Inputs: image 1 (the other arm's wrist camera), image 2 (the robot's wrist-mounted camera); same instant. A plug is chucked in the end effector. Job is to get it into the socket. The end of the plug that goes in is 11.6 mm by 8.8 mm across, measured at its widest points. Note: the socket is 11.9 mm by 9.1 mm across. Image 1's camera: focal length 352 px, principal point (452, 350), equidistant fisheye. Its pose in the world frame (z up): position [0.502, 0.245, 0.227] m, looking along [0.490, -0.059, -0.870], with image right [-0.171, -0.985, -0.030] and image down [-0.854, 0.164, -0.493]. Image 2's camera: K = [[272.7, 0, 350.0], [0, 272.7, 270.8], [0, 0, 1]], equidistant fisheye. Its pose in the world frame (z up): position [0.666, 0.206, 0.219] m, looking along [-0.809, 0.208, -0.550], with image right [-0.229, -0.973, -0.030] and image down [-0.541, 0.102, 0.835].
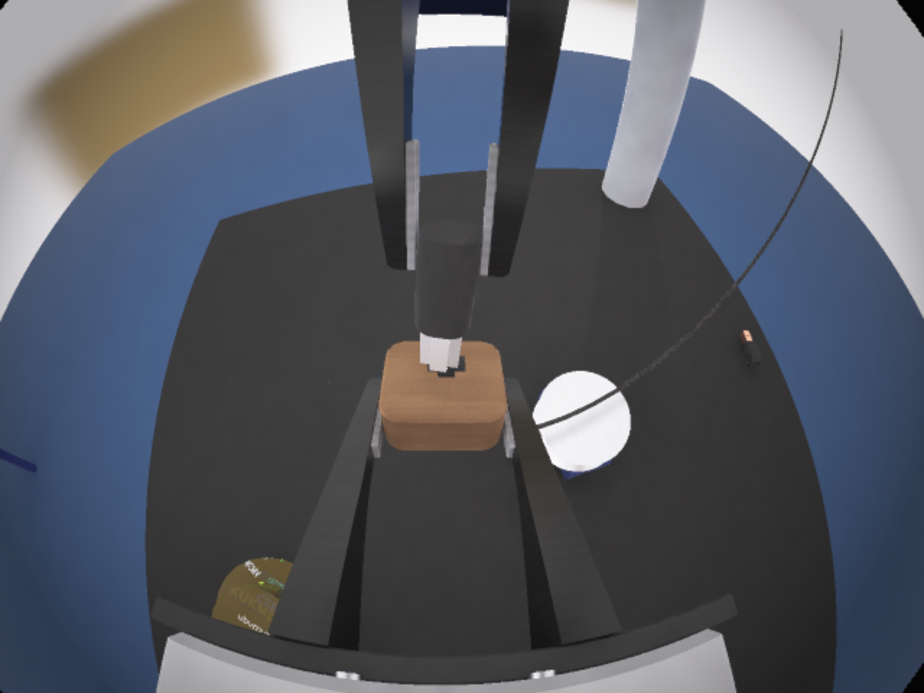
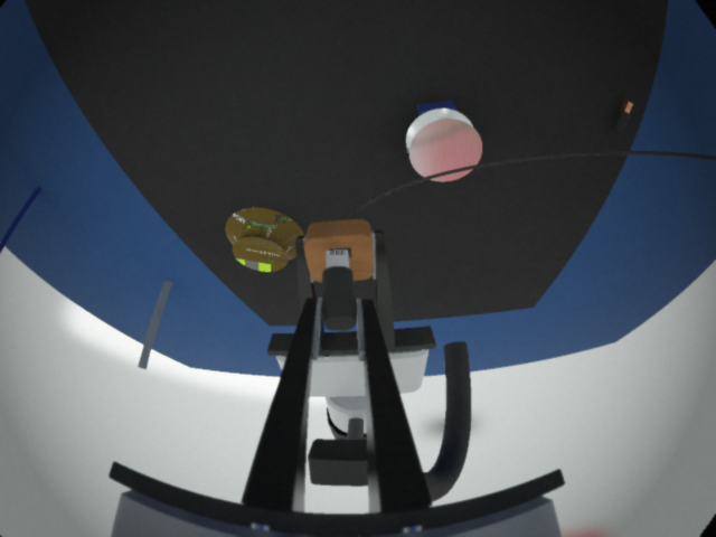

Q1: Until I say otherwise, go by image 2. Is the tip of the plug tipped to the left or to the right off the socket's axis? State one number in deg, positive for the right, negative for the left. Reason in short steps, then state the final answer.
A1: Tip at (336, 254)
30 mm back along its center line: (338, 297)
If it were straight, that would be at (334, 295)
The difference has a component of 4.3 px to the right
At about 2.19 px/mm, that's 4.3 / 2.19 = 2.0 mm
Its tail end leans asin(2.0 / 30) = 4° that way, so its tip points to the left
Answer: -4
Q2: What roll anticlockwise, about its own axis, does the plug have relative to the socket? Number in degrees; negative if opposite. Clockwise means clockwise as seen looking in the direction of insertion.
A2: -7
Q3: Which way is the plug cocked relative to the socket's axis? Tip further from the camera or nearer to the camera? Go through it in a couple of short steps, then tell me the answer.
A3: If it were straight, the plug would be seen about 38° from end-on
It's seen about 41° from end-on
Its tail end leans 41 - 38 = 3° further from the camera, so its tip points nearer to the camera
Answer: nearer
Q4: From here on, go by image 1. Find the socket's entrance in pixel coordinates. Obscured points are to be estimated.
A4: (446, 363)
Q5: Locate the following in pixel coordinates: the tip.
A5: (440, 357)
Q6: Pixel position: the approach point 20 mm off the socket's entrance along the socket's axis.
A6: (446, 314)
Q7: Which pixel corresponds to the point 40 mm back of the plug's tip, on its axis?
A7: (449, 247)
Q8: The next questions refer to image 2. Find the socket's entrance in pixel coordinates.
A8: (340, 253)
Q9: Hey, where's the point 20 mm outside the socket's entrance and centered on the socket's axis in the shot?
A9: (339, 278)
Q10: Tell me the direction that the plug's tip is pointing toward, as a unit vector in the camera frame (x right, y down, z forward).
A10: [-0.07, -0.71, 0.70]
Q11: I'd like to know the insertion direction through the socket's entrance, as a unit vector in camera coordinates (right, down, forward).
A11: [0.00, -0.66, 0.75]
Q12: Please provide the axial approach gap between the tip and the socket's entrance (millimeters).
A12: 1.9 mm
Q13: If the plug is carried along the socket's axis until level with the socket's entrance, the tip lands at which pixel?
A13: (336, 252)
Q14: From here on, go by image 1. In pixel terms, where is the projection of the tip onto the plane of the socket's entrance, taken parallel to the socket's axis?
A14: (440, 361)
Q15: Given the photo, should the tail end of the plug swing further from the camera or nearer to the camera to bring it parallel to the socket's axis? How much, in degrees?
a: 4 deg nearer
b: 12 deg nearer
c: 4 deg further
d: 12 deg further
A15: c
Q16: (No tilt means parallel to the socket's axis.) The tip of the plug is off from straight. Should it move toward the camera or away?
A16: toward
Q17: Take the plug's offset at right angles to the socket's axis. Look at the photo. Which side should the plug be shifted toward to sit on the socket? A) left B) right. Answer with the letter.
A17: B
